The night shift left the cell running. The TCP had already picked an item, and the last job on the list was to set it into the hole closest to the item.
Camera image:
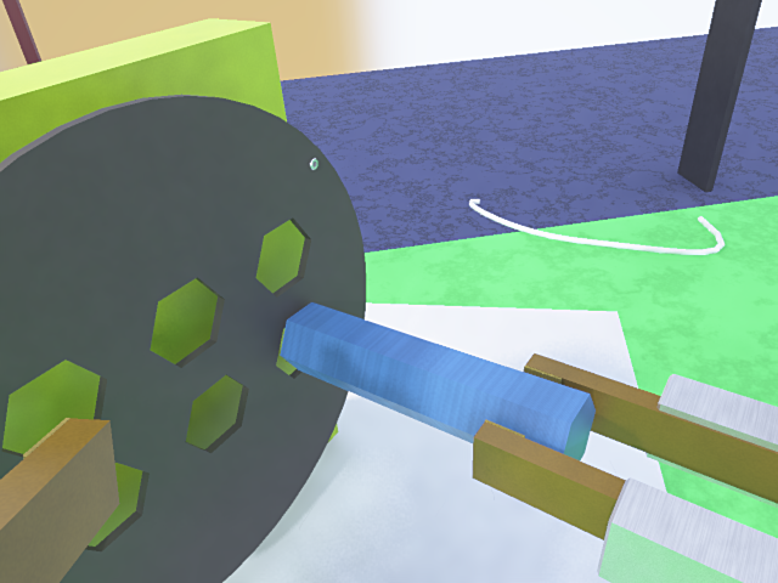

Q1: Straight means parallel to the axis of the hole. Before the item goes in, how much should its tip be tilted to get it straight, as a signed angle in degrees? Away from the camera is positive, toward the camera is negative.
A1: -4°
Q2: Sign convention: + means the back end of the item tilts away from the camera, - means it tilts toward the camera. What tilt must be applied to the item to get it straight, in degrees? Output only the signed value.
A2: +4
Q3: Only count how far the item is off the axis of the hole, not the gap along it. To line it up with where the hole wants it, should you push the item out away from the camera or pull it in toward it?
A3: Push out
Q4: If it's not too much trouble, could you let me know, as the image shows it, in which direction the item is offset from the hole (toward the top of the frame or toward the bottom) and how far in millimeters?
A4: Toward the top of the frame, 4.1 mm
